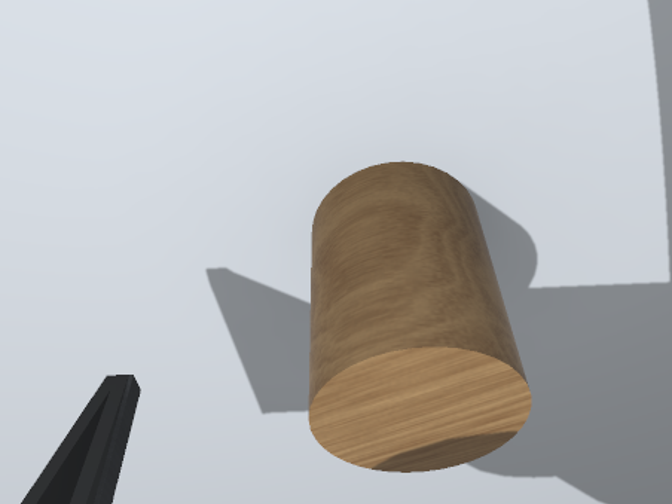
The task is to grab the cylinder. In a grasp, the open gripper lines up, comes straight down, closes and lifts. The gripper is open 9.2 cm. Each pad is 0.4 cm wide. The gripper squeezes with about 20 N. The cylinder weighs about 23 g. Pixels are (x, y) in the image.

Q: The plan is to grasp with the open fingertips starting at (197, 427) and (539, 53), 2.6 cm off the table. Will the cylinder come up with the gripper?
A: No
